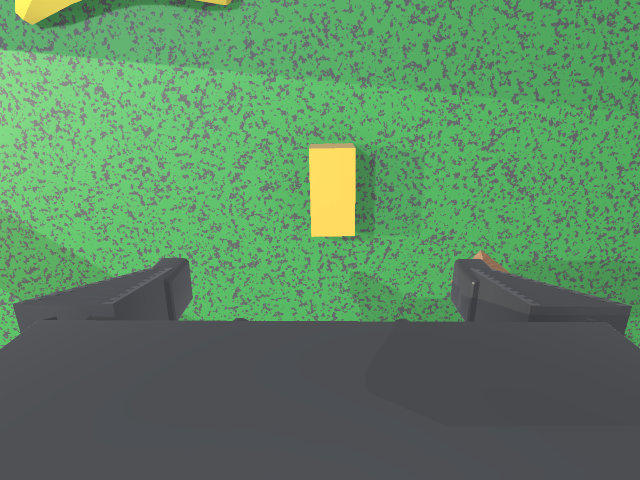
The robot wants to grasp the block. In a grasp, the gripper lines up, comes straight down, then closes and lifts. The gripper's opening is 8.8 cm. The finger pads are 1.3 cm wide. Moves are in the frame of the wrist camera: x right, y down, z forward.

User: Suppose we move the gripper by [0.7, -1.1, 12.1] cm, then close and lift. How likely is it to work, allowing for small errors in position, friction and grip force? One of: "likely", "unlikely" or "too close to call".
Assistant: unlikely

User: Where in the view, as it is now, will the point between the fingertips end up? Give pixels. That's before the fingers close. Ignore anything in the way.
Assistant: [332, 244]

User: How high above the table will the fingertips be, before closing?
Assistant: 1.6 cm

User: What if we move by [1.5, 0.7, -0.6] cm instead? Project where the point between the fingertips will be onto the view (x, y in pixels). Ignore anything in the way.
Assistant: [367, 301]

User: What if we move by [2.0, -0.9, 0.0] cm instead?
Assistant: [381, 252]

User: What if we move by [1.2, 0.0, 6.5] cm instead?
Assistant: [345, 267]

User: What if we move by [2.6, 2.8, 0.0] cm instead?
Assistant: [397, 364]
